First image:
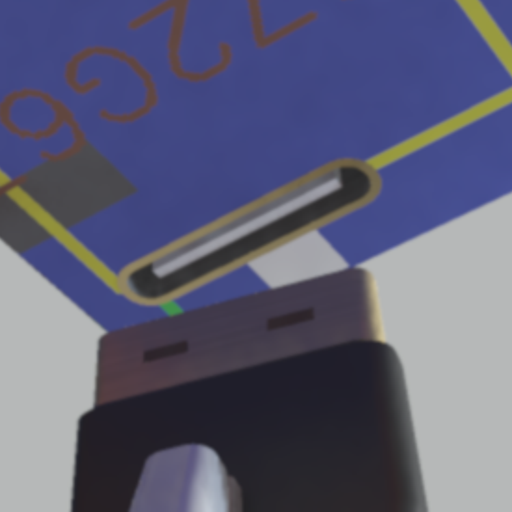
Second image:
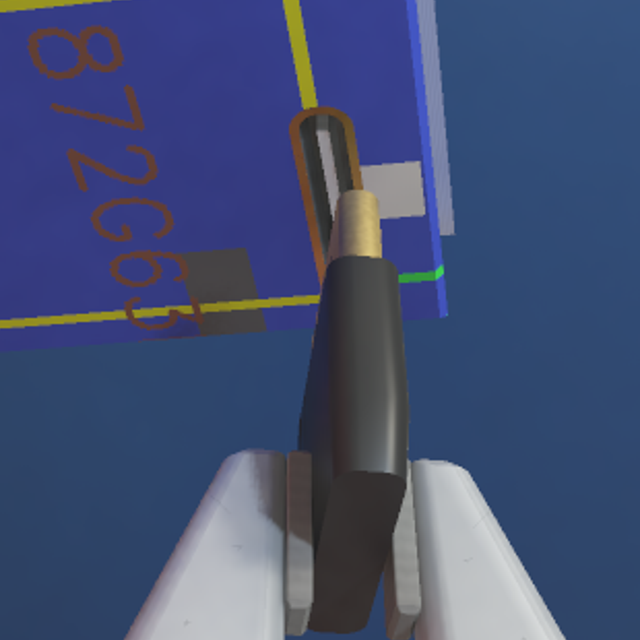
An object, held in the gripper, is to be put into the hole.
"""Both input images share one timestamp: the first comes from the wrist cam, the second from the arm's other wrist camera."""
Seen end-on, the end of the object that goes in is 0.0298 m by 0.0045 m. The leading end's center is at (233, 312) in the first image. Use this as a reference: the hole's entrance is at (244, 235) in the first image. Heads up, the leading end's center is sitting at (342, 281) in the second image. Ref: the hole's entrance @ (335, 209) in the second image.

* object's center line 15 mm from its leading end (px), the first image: (238, 440)
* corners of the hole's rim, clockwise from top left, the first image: (119, 277), (352, 159), (378, 189), (147, 303)
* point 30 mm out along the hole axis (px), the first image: (255, 484)
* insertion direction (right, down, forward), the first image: [0.01, -0.58, 0.81]
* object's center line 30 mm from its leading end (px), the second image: (350, 537)
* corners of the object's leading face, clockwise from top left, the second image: (338, 188), (380, 191), (345, 362), (308, 360)
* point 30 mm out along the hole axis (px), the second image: (337, 433)
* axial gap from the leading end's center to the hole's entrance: 0.009 m
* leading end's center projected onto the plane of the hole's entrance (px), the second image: (341, 220)
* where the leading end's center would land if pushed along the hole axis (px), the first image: (231, 245)
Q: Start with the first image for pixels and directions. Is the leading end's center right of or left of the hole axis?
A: left
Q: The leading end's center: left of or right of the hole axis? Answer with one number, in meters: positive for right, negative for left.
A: -0.001
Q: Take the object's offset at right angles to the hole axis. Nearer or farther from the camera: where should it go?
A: nearer
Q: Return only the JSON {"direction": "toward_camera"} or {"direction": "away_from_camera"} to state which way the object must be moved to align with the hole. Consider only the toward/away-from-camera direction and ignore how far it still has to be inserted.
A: {"direction": "toward_camera"}
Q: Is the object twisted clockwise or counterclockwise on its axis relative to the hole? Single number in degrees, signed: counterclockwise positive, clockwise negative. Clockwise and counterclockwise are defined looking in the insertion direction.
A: -14
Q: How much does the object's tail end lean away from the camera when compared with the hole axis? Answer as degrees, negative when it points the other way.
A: 1
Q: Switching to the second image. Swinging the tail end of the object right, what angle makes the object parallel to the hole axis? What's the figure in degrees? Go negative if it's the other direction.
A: -1
